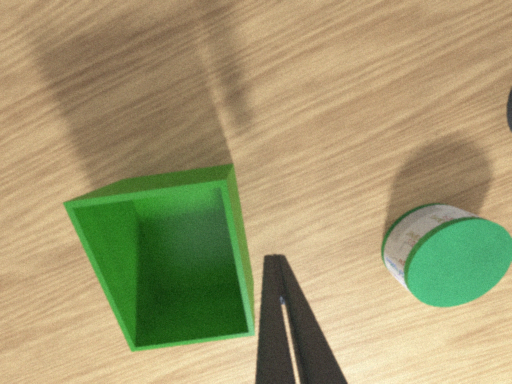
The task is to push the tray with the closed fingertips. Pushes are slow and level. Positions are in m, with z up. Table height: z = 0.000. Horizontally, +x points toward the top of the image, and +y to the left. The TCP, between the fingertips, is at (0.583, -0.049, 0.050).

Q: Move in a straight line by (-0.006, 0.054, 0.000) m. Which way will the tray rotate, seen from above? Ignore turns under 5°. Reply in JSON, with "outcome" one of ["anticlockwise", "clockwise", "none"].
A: {"outcome": "none"}

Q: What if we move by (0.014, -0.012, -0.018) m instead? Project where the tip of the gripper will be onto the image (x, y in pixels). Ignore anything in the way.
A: (288, 226)

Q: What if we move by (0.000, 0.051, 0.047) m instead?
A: (174, 323)
